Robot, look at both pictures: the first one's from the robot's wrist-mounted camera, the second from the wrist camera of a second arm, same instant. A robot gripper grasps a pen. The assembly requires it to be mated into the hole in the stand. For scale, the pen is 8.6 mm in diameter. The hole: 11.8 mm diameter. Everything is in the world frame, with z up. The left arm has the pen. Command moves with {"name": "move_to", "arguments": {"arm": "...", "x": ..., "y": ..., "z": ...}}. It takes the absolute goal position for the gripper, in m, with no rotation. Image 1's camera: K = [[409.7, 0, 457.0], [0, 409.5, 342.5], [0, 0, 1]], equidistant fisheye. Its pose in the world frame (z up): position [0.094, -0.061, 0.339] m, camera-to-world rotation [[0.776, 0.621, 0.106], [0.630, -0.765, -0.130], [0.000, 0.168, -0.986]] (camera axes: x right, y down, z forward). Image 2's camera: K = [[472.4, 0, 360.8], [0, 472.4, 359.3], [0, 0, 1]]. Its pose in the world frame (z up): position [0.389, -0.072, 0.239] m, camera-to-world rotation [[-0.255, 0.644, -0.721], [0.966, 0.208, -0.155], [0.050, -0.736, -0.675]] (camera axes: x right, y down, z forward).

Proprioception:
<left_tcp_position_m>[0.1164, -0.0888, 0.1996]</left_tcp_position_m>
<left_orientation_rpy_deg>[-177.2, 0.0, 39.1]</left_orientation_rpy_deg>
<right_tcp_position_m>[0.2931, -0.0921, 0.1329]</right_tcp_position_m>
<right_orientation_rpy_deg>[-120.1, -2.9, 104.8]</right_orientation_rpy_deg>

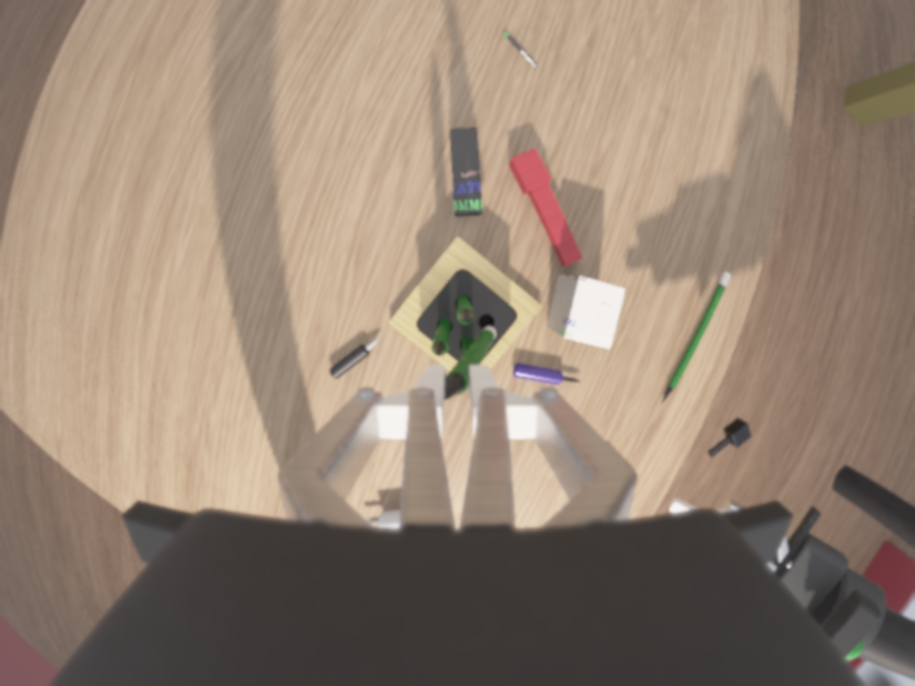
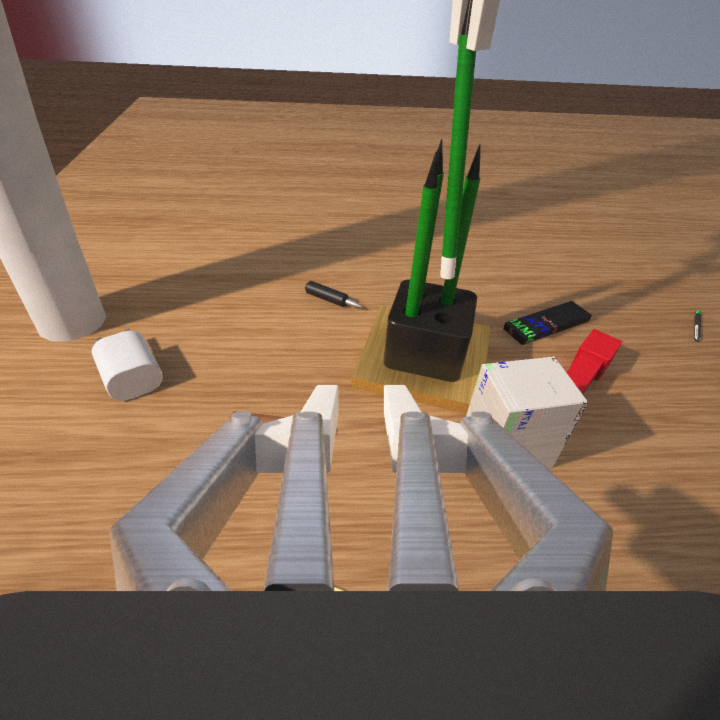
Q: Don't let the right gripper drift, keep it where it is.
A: {"name": "move_to", "arguments": {"arm": "right", "x": 0.2931, "y": -0.0921, "z": 0.1329}}
